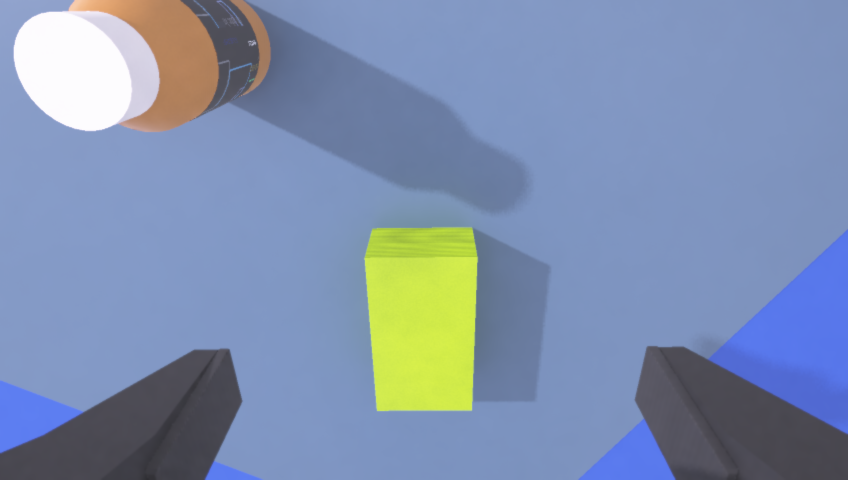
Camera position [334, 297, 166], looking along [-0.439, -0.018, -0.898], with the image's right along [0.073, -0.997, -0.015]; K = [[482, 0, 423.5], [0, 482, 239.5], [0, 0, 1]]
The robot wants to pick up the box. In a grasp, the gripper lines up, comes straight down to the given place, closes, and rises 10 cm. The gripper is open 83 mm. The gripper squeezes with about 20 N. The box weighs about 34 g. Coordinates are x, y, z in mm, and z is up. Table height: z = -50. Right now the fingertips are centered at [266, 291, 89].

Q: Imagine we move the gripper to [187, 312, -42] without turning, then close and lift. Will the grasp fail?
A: Yes.
